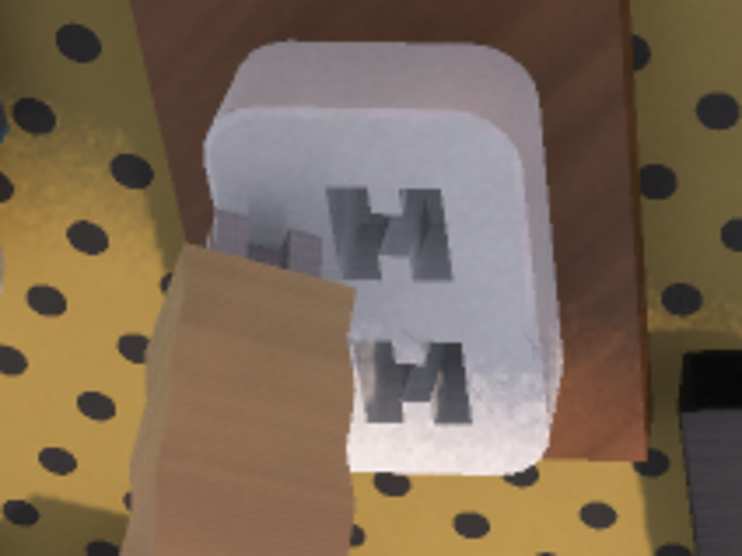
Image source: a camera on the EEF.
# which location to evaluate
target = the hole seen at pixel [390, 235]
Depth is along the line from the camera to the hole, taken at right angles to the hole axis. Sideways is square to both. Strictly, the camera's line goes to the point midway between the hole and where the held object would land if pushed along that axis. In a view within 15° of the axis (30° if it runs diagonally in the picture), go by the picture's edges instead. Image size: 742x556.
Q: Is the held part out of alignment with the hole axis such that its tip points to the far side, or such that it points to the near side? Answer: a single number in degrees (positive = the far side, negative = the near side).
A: 5
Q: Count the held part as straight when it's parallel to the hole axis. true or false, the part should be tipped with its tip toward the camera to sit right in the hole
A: true
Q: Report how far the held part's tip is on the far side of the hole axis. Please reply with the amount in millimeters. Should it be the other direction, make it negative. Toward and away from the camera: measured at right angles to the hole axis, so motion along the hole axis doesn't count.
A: 7
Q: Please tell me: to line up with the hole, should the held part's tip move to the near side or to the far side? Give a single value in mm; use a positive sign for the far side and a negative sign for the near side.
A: -7
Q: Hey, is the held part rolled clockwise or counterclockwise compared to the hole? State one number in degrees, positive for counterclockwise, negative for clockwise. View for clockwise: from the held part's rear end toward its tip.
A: -26
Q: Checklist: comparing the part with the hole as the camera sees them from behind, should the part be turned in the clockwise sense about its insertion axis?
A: No
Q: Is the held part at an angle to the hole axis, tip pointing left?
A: Yes
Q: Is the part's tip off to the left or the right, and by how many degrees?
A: The left, 10°
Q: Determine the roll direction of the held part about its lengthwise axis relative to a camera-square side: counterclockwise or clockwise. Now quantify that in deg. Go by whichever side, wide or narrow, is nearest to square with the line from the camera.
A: Clockwise, 13°
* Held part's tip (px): (255, 261)
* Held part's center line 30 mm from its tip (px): (238, 480)
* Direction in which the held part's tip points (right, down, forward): [-0.16, -0.60, 0.78]
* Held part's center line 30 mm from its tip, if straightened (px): (162, 487)
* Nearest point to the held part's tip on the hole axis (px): (387, 244)
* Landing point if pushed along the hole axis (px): (258, 252)
